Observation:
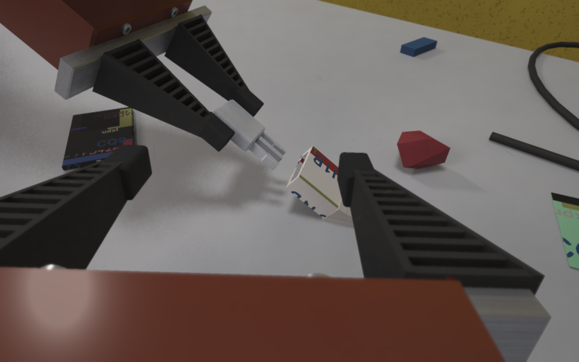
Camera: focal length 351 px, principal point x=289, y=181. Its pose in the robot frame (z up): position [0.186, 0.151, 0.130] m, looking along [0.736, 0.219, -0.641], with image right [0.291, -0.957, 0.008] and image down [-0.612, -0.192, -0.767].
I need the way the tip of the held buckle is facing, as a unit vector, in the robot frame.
[-0.07, -0.81, -0.58]
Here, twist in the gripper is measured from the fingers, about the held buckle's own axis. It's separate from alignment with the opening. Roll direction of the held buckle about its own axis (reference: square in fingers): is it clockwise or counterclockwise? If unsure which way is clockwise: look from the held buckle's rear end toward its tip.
Counterclockwise
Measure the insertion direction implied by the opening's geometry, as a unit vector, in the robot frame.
[0.00, -0.80, -0.60]
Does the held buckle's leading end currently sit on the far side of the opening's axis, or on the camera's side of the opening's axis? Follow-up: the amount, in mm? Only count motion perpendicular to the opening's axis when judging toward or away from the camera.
Hard to tell from this view: somewhere between 4.0 mm to the camera's side and 7.0 mm to the far side. I'd look again from closer, or from another side.
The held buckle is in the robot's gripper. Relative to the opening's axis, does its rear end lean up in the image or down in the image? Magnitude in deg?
Up, 1°
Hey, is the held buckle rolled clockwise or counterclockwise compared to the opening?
Counterclockwise
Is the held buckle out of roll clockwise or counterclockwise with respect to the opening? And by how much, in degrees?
Counterclockwise, 14°
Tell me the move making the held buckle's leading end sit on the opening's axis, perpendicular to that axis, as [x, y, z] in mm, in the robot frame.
[0.5, -3.0, 4.0]
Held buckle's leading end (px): x=280, y=160
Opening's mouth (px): x=299, y=166
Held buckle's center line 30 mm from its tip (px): x=235, y=121
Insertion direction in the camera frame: [0.76, 0.62, 0.21]
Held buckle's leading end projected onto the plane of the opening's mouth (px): x=293, y=171
